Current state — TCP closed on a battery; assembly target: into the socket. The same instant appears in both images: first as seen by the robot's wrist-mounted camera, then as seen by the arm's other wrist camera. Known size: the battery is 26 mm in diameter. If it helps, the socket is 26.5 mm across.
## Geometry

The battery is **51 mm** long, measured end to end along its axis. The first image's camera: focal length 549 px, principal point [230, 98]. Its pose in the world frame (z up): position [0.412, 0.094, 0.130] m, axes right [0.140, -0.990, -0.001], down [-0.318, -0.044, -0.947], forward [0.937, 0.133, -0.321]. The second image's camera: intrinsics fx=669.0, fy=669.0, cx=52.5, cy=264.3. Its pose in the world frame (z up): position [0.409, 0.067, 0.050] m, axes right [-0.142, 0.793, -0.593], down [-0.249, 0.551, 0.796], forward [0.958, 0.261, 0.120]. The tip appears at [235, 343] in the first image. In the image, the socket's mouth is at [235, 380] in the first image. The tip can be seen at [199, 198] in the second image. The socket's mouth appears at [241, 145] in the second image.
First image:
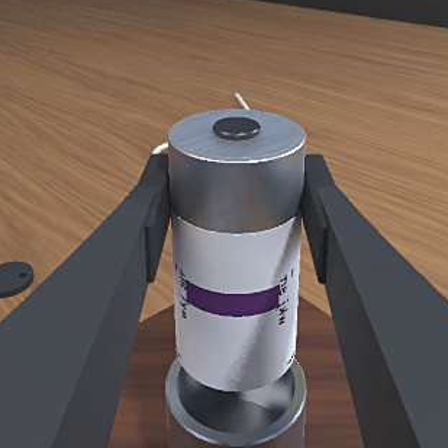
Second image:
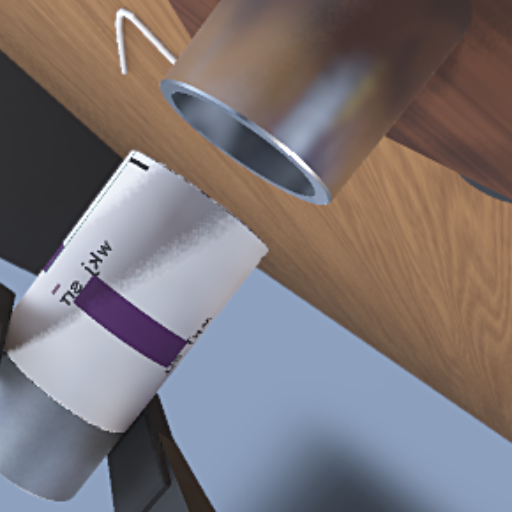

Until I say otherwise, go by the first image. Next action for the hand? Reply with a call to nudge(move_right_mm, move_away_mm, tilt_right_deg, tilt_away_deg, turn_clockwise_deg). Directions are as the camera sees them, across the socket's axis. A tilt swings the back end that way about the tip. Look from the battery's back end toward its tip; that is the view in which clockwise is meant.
nudge(0.0, 0.0, 0, 0, 0)
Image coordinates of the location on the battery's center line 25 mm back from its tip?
[236, 245]
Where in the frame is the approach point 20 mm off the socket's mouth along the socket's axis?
[235, 306]
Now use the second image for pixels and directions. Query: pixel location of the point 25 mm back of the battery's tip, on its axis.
[103, 325]
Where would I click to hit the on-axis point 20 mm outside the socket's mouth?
[161, 249]
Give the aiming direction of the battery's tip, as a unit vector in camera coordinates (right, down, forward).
[0.59, -0.80, -0.12]
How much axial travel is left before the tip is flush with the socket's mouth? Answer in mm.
10.2 mm
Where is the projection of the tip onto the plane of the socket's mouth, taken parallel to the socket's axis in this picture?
[241, 145]
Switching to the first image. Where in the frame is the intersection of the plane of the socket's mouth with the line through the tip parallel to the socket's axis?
[235, 380]
